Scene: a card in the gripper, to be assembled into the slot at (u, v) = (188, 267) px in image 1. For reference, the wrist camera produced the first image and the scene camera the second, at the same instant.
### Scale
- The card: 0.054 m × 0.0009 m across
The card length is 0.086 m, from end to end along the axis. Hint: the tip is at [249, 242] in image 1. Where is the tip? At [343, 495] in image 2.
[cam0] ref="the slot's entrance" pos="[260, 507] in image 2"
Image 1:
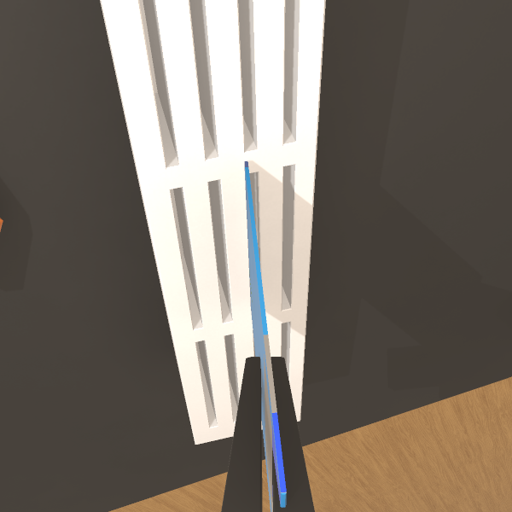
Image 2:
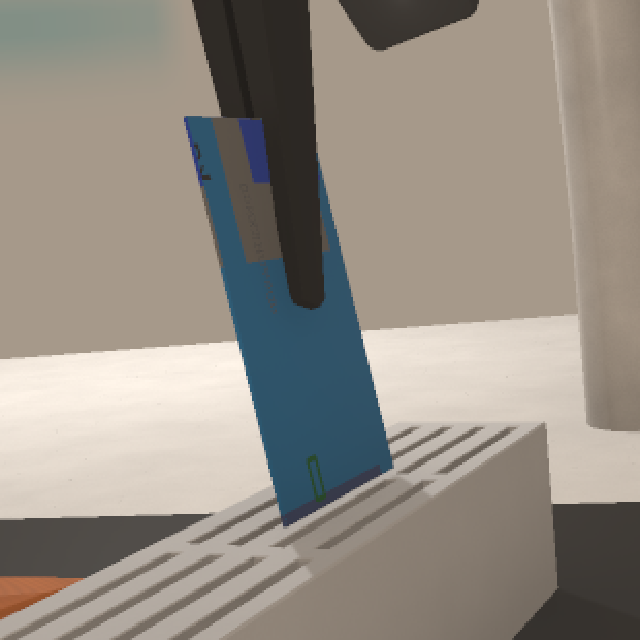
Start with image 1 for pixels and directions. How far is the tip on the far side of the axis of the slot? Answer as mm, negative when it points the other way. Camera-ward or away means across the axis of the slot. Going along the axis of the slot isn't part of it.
-3.8
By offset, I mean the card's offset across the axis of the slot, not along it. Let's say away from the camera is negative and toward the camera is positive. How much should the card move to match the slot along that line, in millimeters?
-3.8 mm
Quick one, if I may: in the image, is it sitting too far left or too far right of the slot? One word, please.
right
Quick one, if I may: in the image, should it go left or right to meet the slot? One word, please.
left
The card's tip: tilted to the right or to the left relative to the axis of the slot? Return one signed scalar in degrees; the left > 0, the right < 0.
-10
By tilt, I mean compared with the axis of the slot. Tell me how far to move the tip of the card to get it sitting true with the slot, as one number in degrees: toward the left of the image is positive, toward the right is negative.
10°
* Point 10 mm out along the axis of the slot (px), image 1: [195, 292]
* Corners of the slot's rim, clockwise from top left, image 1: [170, 190], [182, 187], [203, 327], [193, 330]
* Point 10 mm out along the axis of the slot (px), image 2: [256, 463]
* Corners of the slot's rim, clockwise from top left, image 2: [186, 542], [312, 478], [323, 478], [199, 543]
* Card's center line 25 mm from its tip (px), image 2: [316, 385]
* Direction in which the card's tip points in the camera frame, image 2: [0.24, 0.97, 0.00]
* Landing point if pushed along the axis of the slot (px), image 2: [344, 502]
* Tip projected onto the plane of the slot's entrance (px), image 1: [248, 238]
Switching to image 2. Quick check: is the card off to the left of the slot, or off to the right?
It's off to the right.
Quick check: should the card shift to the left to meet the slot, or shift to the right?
It should shift to the left.
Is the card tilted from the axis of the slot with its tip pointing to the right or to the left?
Right
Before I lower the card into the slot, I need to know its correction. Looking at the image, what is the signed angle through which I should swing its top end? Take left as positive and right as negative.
-9°
